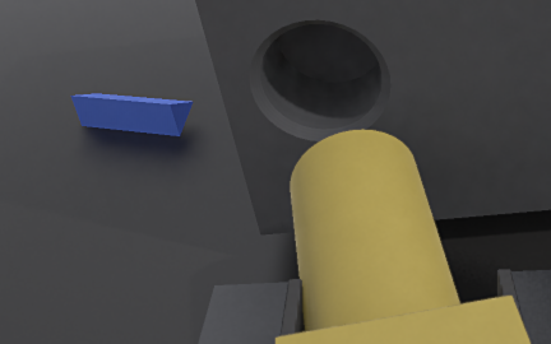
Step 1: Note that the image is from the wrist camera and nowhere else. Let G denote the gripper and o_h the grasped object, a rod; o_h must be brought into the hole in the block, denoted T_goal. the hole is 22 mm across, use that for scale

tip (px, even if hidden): (352, 172)
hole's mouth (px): (319, 83)
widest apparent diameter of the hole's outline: 123 px
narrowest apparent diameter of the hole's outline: 104 px
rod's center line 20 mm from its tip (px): (371, 263)
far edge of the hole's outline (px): (311, 133)
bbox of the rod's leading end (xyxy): [301, 131, 402, 210]
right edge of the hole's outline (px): (380, 94)
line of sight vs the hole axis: 33.0 deg
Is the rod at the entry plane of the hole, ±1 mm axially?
no
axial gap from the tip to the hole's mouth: 0.9 cm
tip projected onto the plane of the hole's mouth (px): (357, 140)
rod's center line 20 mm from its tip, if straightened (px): (340, 258)
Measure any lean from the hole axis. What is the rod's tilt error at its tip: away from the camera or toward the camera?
The tip is off by 1.7° toward the camera.
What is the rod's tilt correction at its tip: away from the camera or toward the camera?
The tip needs 1.7° away from the camera.
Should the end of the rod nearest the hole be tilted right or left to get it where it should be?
right
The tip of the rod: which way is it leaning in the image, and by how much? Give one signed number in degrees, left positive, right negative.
14.0°
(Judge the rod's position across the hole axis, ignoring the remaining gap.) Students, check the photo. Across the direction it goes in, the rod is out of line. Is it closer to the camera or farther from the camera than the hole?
Farther
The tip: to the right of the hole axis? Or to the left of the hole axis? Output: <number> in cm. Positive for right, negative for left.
0.9
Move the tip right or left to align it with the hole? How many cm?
0.9 cm left
